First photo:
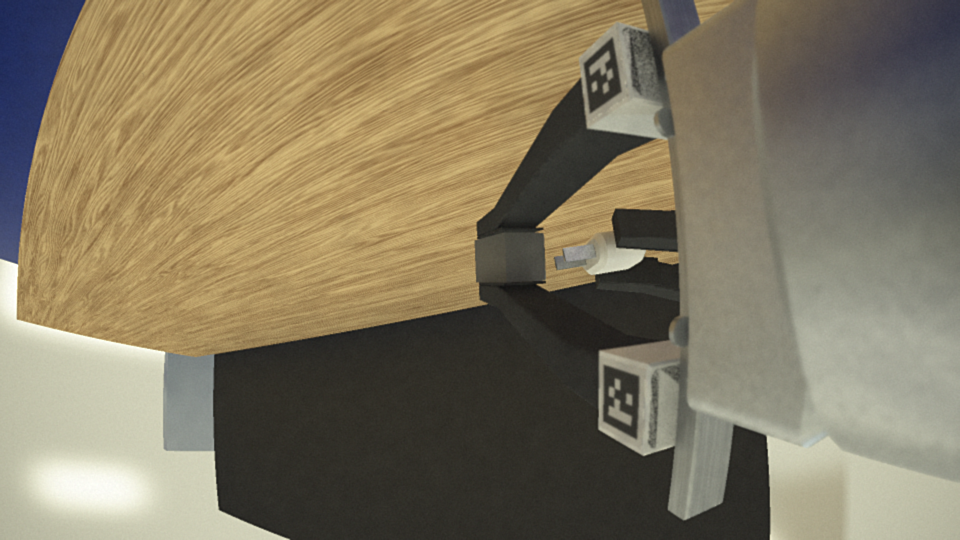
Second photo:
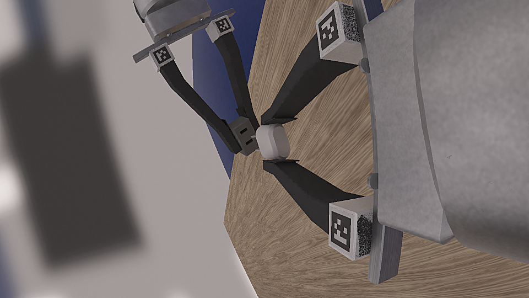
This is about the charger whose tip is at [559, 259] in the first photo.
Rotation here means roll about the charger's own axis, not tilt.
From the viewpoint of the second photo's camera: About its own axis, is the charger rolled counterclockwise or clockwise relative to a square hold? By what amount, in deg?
Counterclockwise, 18.5 degrees

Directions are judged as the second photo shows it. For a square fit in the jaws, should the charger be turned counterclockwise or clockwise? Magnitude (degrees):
Clockwise, 18.5 degrees

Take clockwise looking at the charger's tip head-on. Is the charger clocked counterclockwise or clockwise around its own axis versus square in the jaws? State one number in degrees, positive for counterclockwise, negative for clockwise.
-18.5
